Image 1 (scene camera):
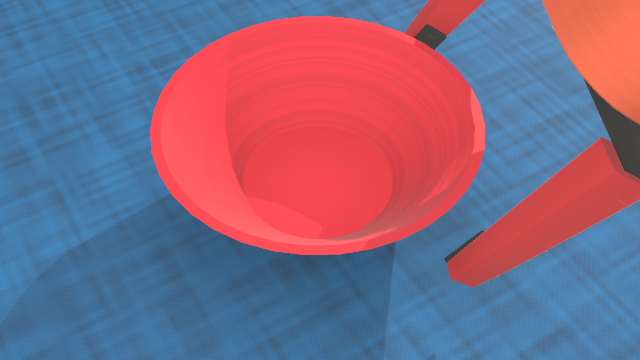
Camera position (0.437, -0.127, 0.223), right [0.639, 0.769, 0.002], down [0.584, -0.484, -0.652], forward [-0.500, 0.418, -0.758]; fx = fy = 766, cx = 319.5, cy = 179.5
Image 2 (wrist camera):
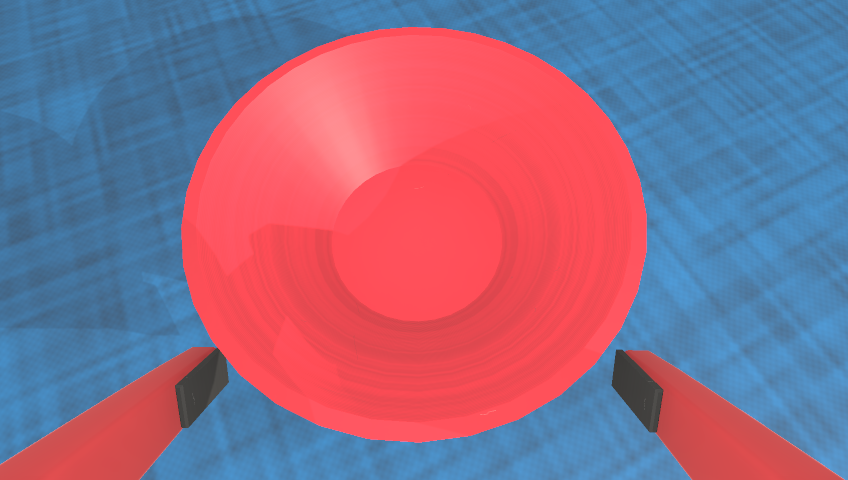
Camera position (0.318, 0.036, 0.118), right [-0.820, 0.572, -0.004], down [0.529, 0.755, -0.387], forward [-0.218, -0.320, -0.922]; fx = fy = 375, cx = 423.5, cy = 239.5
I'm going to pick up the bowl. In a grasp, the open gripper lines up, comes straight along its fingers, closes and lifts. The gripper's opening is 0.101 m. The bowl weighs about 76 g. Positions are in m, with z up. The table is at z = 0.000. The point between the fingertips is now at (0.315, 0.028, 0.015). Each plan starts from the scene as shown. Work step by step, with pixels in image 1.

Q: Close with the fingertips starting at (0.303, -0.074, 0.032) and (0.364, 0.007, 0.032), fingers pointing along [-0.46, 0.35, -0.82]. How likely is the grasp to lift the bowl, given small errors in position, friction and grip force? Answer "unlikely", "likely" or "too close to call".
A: Open fingertips: (172, 246) and (498, 234)
Their height above the table: 0.032 m
Way in: clear.
The fingers overlap it by 0.008 m from their tips.
They meet a corner or a slope.
That's too steep for friction to hold.
Answer: unlikely

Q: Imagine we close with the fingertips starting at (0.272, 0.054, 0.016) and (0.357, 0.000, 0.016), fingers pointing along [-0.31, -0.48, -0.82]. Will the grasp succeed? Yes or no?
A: Open fingertips: (399, 60) and (459, 261)
Their height above the table: 0.016 m
Way in: clear.
The fingers overlap it by 0.026 m from their tips.
They meet a corner or a slope.
That's too steep for friction to hold.
Answer: No
